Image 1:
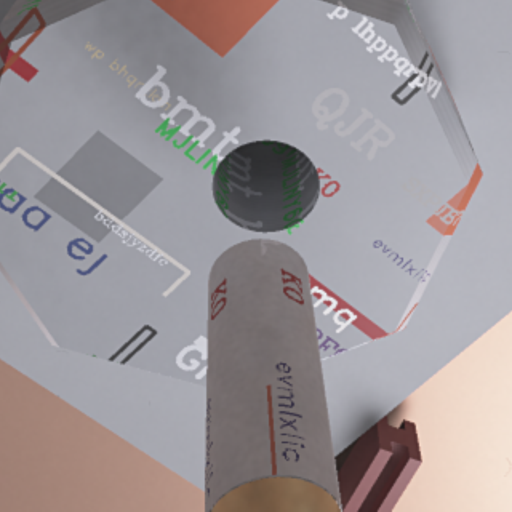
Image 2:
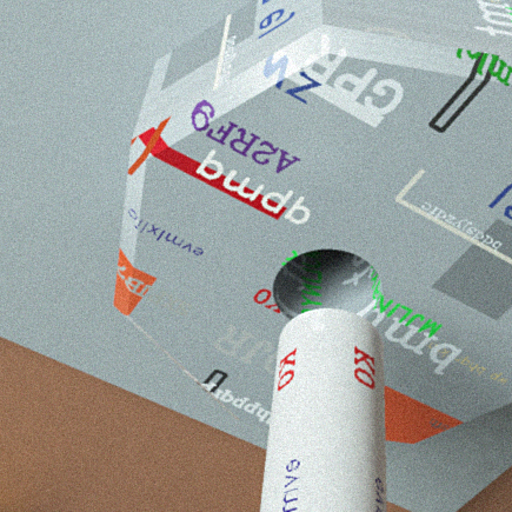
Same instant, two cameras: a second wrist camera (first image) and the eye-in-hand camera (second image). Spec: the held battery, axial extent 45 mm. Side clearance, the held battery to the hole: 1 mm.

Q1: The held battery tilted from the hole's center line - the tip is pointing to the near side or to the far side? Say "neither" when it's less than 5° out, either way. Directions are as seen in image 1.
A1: neither

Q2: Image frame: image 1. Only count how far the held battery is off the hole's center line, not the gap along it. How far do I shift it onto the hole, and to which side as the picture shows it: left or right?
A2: 0.7 mm to the right

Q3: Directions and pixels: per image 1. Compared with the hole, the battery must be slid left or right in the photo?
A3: Right

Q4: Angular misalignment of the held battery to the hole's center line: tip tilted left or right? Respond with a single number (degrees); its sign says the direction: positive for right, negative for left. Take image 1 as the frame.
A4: -3.1

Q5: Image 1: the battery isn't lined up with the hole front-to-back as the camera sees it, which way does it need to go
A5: forward, toward the camera

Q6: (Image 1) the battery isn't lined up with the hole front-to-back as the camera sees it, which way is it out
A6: back, away from the camera
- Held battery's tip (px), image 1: [258, 278]
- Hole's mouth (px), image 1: [266, 187]
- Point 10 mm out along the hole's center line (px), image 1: [265, 243]
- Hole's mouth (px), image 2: [327, 290]
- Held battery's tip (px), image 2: [331, 343]
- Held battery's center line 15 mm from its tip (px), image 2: [325, 477]
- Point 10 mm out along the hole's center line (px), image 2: [328, 359]
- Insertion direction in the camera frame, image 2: [0.00, -0.51, 0.86]
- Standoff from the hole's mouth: 11.1 mm
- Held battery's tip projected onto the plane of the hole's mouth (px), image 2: [329, 267]
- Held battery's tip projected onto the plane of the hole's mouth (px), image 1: [259, 212]

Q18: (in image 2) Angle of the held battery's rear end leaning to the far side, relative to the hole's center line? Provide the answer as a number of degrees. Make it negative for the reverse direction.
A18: 0.6
